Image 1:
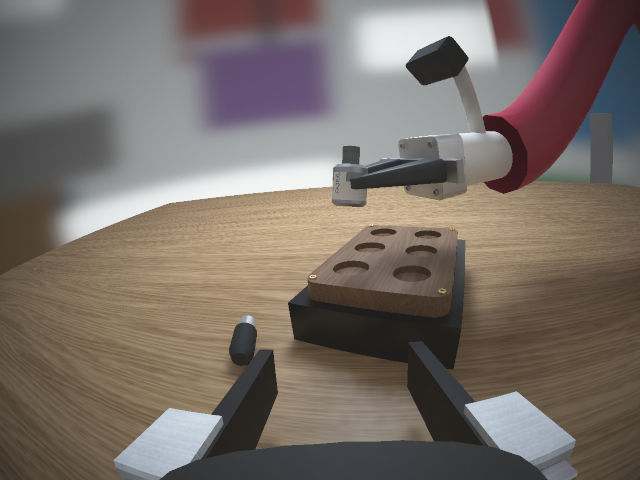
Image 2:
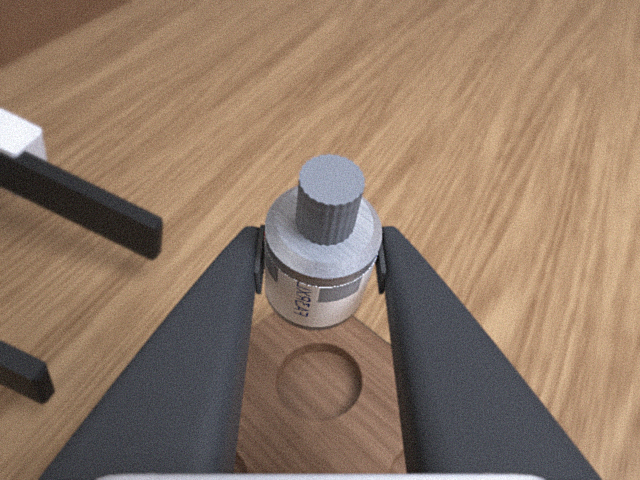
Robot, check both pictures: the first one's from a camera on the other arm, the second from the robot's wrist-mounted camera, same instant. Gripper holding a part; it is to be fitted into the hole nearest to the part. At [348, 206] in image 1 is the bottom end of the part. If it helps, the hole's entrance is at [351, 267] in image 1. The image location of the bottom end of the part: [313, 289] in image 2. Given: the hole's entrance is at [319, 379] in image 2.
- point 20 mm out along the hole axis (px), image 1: [349, 240]
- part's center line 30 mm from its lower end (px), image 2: [327, 209]
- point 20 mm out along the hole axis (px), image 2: [317, 340]
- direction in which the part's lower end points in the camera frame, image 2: [-0.09, 0.56, 0.82]
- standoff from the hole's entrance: 42.8 mm
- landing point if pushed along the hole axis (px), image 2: [317, 383]
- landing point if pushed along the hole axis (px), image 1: [353, 267]
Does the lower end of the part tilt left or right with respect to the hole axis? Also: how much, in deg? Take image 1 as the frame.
left, 7.2°
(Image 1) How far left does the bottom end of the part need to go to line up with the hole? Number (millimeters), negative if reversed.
1.3
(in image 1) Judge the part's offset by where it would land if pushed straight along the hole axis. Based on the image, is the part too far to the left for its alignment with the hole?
No
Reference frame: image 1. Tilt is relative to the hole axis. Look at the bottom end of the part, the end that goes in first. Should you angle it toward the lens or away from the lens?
away
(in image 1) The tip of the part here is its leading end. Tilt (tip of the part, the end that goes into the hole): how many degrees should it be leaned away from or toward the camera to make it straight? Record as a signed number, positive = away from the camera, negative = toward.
10.0°
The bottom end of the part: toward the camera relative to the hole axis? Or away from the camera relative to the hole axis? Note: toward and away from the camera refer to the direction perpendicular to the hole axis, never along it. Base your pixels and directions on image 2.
toward
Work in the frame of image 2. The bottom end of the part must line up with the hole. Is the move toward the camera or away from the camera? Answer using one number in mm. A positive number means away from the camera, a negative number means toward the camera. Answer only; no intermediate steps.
1.3
